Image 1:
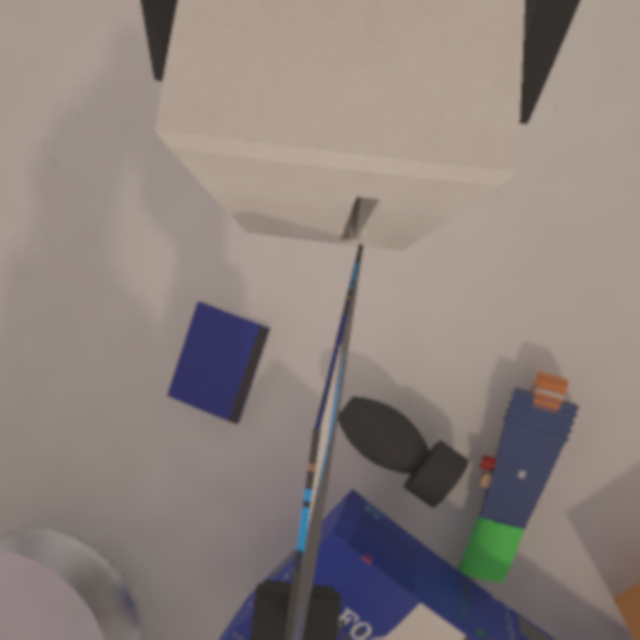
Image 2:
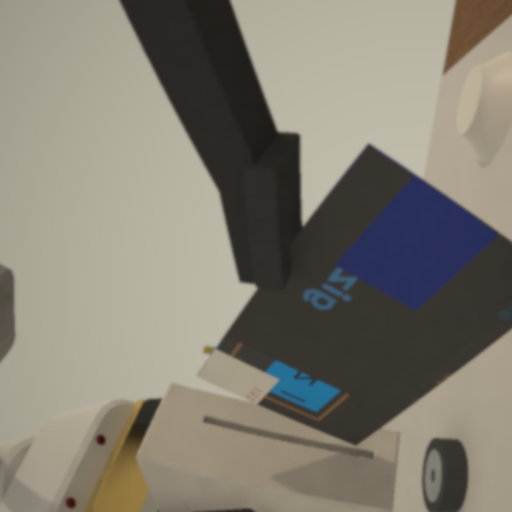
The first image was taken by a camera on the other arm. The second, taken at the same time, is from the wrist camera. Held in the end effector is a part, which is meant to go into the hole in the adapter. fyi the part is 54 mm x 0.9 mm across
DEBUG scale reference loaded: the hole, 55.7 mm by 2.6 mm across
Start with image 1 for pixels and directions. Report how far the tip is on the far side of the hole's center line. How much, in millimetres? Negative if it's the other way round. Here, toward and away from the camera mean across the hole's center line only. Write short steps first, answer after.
Image 1: tip at (344, 315), hole at (356, 225)
Image 2: tip at (279, 413), hole at (287, 437)
Let g be the gap along the axis, d the offset away from image 1's camera, and s the offset to the right in image 1
s ≈ -0.2 mm
In image 1 it looks 12.4 mm out along the axis: 0.99 g + 0.11 d = 12.4
In image 2 it looks -2.4 mm across the axis (right is positive): 0.99 d + 0.17 s = -2.4
Solving: g = 12.8 mm, d = -2.4 mm
Final answer: -2.4
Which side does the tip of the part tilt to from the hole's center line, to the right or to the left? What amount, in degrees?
right, 2°
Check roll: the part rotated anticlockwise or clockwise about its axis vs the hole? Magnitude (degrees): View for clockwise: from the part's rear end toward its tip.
anticlockwise, 5°
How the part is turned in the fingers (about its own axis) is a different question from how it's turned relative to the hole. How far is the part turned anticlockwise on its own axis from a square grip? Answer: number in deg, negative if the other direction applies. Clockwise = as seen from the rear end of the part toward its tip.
5
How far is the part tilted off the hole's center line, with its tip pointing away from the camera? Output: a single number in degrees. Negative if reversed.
-27
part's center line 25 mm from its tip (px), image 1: (323, 458)
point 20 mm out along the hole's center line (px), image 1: (340, 367)
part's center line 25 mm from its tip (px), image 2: (321, 373)
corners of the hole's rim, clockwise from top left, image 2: (205, 415), (374, 451), (374, 458), (202, 421)
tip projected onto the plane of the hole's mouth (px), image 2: (279, 437)
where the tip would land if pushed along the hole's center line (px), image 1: (354, 223)
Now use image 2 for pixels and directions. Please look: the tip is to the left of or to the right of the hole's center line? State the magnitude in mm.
left, 2.4 mm
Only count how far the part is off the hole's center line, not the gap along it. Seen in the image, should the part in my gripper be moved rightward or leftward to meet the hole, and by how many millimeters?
Rightward, 2.4 mm
